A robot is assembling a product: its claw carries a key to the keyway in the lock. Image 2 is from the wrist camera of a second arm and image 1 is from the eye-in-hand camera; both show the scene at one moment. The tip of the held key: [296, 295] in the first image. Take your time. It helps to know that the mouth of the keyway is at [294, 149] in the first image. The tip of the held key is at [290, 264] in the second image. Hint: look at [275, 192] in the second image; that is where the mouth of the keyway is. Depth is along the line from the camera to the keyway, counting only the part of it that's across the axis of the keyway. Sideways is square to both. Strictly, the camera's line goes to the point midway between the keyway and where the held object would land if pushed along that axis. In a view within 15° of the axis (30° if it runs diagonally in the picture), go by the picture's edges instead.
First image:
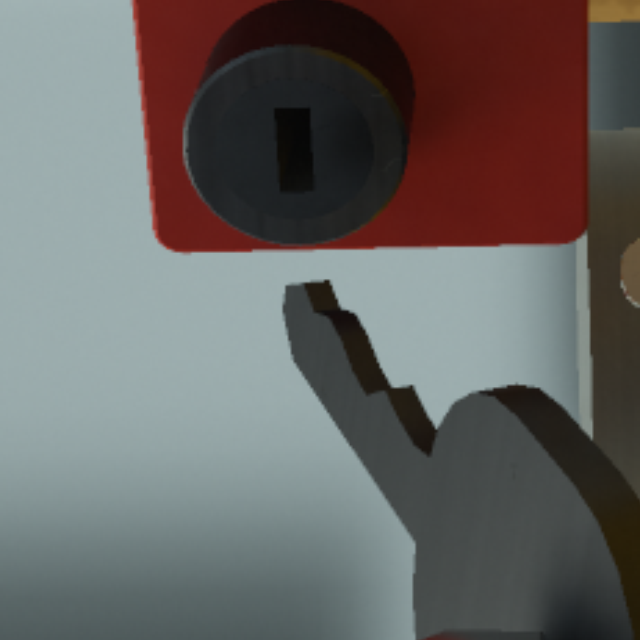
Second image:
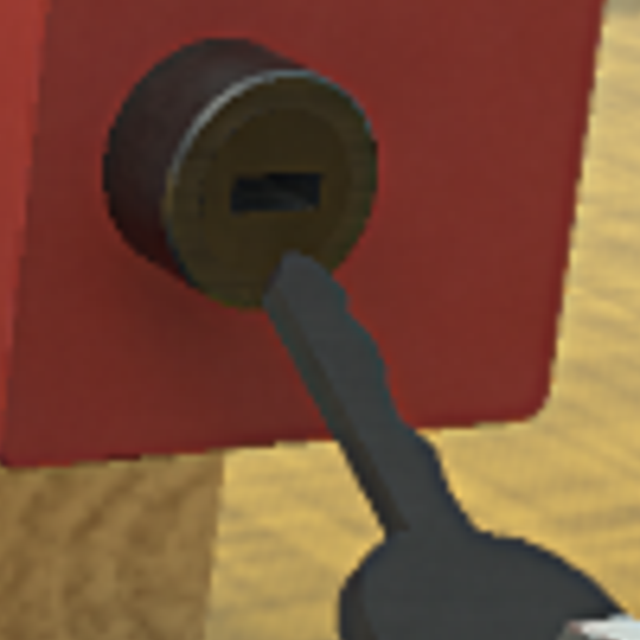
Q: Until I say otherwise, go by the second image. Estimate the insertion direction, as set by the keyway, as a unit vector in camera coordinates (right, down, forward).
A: [-0.50, -0.25, 0.83]
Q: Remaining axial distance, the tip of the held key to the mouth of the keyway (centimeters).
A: 1.18 cm
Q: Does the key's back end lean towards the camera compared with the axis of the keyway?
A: No
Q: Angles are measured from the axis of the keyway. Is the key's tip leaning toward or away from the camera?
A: It's leaning toward the camera.
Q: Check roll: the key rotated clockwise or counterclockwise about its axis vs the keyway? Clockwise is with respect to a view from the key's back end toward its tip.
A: Clockwise
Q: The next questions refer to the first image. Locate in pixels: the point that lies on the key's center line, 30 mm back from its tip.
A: [478, 548]
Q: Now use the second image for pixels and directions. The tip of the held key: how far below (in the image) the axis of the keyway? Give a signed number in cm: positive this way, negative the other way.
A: 0.39
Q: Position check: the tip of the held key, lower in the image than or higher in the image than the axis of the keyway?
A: Lower
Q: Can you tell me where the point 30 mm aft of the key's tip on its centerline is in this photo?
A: [474, 603]
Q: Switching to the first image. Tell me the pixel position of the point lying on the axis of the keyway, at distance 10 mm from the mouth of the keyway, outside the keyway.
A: [277, 216]
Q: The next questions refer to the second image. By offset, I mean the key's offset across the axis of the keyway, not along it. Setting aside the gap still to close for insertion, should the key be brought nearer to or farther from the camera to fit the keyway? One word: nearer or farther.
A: farther
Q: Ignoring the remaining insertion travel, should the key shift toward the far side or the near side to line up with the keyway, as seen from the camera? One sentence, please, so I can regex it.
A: It should shift toward the far side.
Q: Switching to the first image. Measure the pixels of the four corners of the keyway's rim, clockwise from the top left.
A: [274, 107], [309, 107], [314, 191], [279, 192]
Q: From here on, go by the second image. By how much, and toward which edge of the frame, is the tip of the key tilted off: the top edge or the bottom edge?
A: 25° toward the top edge
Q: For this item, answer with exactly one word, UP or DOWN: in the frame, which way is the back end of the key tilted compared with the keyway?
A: DOWN
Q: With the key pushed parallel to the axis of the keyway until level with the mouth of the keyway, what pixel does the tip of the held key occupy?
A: [205, 214]
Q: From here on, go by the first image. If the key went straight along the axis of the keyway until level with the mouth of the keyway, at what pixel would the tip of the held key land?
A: [315, 211]
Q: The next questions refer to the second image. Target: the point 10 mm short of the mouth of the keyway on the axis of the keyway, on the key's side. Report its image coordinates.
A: [348, 233]
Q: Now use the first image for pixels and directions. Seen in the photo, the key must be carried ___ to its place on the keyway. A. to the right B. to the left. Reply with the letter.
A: B
